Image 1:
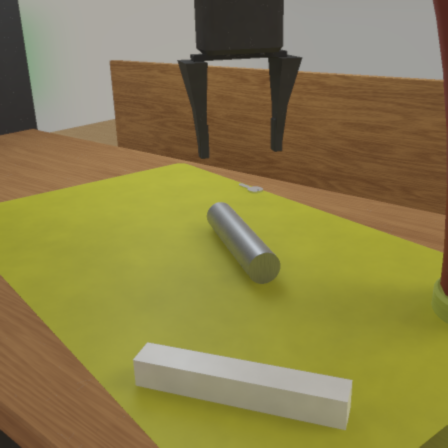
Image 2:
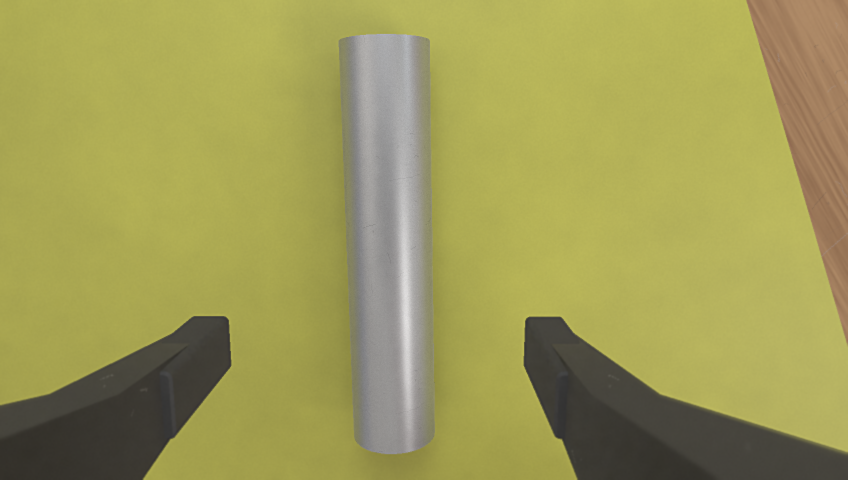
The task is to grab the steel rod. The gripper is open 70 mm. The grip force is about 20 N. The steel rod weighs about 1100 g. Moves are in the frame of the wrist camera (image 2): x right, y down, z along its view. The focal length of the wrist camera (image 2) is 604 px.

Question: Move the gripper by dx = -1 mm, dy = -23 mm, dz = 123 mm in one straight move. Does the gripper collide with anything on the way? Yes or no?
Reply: Yes

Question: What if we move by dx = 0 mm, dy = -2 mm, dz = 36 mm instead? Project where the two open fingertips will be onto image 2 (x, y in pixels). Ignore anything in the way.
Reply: (269, 316) and (504, 316)

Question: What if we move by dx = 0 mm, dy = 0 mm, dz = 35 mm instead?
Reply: (268, 322) and (504, 322)
